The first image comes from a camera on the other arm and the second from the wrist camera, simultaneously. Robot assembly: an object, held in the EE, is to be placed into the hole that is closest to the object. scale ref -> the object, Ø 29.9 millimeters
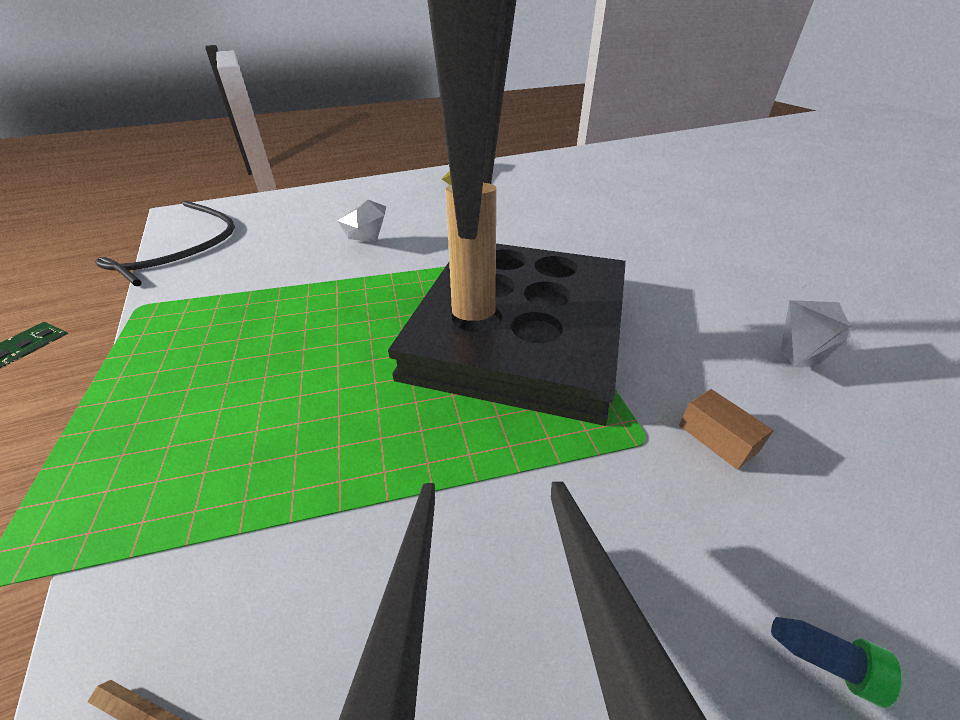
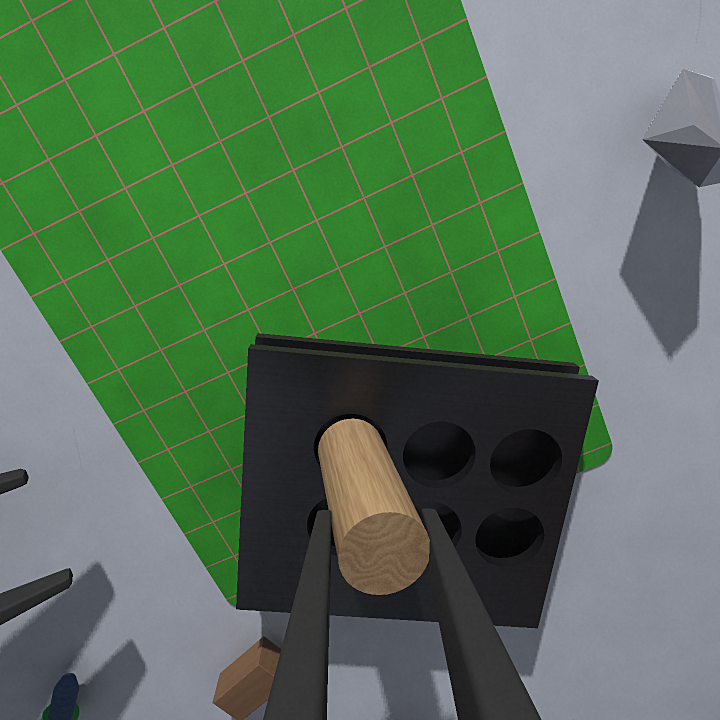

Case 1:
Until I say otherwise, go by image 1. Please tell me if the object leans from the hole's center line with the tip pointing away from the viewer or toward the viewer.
toward

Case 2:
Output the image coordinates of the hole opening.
(476, 316)

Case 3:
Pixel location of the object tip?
(473, 310)

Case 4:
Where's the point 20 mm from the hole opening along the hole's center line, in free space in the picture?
(476, 292)

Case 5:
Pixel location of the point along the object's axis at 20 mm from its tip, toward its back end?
(473, 283)

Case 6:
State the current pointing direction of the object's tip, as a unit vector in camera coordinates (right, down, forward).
[0.01, 0.83, 0.56]

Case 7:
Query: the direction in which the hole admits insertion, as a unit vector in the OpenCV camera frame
[0.00, 0.75, 0.66]

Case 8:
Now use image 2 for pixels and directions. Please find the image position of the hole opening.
(350, 448)

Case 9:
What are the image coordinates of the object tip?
(350, 449)

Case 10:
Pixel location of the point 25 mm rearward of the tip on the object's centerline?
(358, 474)

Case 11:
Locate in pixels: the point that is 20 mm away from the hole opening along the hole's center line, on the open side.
(351, 468)

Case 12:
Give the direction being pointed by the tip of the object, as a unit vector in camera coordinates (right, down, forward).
[-0.15, -0.26, 0.95]

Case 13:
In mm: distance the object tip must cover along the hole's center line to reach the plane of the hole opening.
5.3 mm

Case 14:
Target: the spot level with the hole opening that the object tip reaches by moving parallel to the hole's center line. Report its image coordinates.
(350, 444)

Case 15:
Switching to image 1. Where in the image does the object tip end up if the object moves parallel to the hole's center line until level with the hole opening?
(473, 316)

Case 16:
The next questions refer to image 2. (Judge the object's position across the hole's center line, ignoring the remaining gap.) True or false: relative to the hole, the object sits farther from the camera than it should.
False

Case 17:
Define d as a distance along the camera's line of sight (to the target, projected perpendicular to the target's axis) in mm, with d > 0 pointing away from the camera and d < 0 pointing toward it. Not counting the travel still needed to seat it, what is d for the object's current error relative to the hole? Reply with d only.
-2.1
